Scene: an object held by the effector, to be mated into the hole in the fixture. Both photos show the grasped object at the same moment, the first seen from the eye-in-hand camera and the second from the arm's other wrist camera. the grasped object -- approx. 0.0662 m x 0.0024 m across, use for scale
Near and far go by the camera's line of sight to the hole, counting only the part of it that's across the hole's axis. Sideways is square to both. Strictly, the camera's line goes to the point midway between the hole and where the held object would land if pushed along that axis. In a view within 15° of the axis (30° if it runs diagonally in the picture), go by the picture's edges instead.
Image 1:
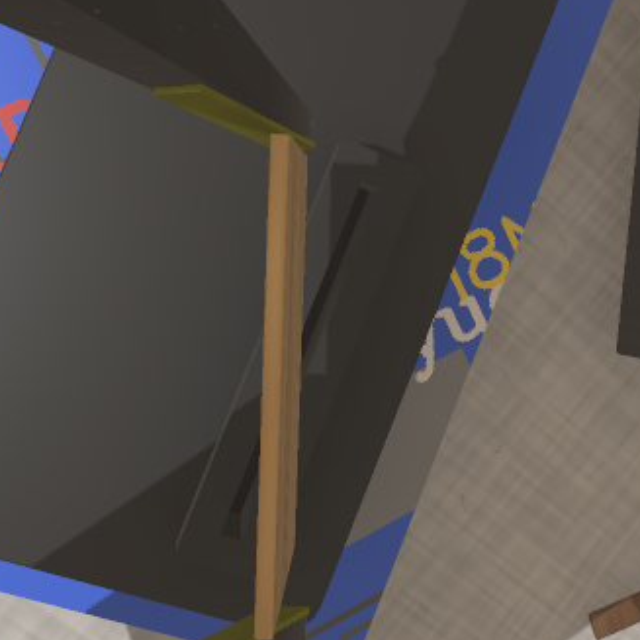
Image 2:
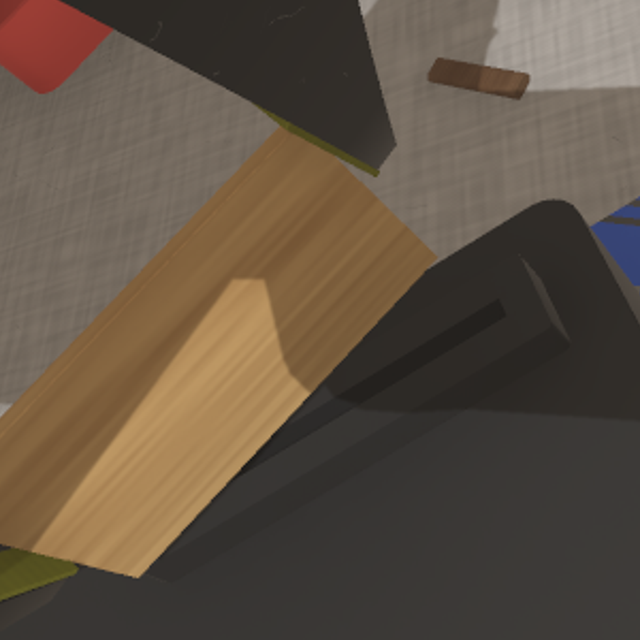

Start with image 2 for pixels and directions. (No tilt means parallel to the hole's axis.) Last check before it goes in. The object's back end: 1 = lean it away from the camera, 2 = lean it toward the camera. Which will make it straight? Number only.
1
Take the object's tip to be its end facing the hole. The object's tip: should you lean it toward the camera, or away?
toward
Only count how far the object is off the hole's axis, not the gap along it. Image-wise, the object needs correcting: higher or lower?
Higher
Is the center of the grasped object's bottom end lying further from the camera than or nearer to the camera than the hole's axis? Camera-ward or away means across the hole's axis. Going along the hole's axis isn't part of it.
Nearer
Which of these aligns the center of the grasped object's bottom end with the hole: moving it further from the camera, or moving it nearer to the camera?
Further
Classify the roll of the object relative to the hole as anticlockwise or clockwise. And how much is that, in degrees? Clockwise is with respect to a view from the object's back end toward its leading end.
Anticlockwise, 20°
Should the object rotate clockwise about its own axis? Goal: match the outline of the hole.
Yes
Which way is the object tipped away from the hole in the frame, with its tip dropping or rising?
rising
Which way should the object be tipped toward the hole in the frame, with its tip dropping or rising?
dropping
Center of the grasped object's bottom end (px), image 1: (294, 351)
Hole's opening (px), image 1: (301, 359)
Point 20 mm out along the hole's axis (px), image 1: (309, 375)
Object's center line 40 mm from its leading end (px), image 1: (272, 386)
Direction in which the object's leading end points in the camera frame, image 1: [-0.18, -0.02, 0.98]
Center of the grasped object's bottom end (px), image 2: (286, 410)
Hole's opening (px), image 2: (326, 413)
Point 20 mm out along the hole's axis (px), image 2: (252, 364)
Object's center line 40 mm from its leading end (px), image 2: (118, 319)
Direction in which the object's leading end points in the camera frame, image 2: [0.36, 0.41, 0.84]
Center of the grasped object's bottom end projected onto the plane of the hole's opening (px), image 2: (320, 432)
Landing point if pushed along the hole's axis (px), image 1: (291, 344)
